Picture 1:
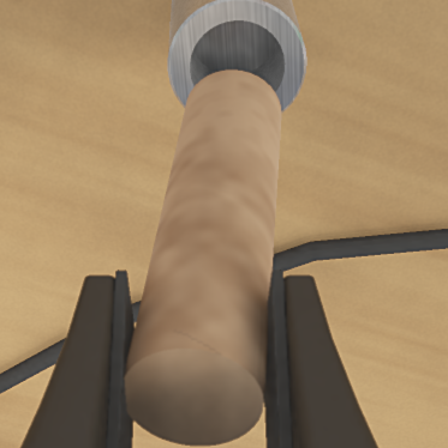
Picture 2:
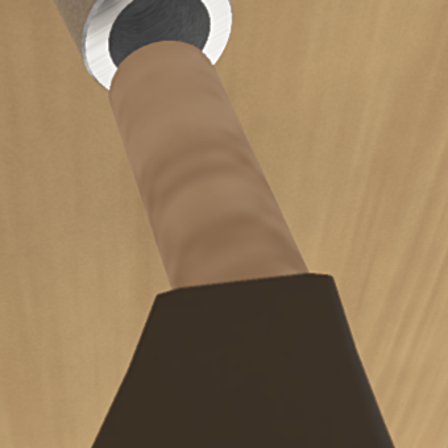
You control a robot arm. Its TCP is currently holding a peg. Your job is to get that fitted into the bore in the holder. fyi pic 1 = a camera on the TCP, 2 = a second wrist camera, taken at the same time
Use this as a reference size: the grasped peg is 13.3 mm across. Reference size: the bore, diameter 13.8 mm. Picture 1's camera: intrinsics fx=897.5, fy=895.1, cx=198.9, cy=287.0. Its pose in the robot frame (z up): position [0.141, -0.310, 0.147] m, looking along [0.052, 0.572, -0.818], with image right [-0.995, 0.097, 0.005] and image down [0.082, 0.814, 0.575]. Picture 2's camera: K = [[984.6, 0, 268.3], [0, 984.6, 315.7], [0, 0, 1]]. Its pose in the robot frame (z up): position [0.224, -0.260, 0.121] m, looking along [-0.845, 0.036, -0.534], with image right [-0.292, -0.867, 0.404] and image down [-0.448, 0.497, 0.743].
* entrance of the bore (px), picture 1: [237, 67]
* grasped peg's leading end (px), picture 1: [233, 114]
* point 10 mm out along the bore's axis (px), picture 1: [240, 94]
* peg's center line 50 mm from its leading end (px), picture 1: [195, 374]
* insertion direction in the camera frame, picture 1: [0.00, -0.57, 0.82]
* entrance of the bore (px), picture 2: [160, 36]
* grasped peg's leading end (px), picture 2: [163, 89]
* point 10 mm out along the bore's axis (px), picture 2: [189, 85]
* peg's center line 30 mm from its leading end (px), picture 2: [232, 262]
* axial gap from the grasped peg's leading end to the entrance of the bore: 9.7 mm
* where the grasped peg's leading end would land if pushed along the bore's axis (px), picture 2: [137, 41]
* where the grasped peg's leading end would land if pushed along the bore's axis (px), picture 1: [230, 86]
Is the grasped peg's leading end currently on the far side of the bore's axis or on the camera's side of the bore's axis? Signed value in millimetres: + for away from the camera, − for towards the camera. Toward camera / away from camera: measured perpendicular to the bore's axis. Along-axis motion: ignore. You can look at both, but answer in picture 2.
-1.1
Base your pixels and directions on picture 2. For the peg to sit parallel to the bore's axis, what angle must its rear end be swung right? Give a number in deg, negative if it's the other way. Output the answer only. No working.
4.7
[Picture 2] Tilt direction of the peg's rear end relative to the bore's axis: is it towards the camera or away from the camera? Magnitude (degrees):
towards, 6.5°
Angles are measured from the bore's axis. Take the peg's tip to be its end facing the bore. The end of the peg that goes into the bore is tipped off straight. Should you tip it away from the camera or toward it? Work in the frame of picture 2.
toward
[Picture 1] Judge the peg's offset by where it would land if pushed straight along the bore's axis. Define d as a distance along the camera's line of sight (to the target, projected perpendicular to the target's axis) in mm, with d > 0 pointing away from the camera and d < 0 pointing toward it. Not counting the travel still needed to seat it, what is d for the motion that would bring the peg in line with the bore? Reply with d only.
-2.8
